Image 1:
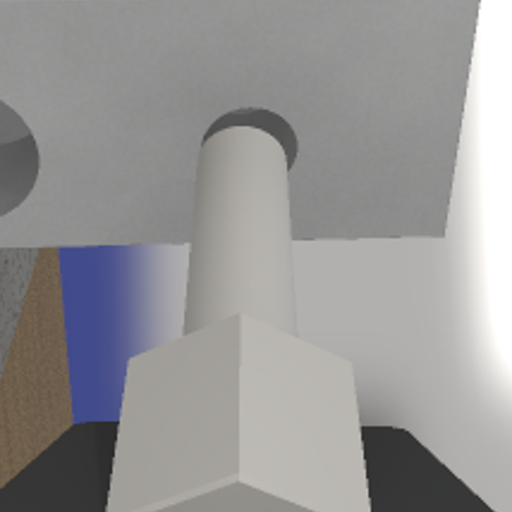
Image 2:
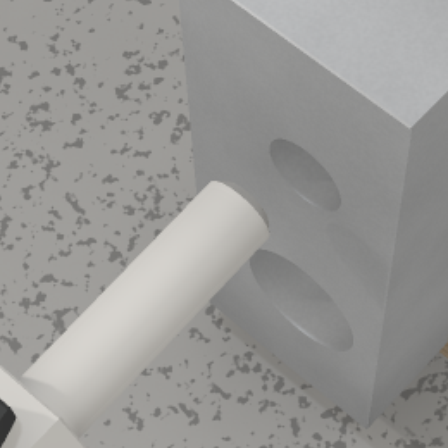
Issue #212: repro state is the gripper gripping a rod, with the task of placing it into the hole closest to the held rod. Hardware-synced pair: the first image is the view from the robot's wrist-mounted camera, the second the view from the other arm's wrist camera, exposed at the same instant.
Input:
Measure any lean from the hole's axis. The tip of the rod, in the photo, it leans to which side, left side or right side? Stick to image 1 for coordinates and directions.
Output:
right

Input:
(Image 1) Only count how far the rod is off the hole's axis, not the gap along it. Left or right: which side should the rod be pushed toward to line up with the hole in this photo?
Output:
right

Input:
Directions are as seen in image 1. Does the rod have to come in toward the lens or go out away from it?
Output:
out

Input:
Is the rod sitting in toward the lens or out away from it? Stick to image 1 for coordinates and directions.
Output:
in
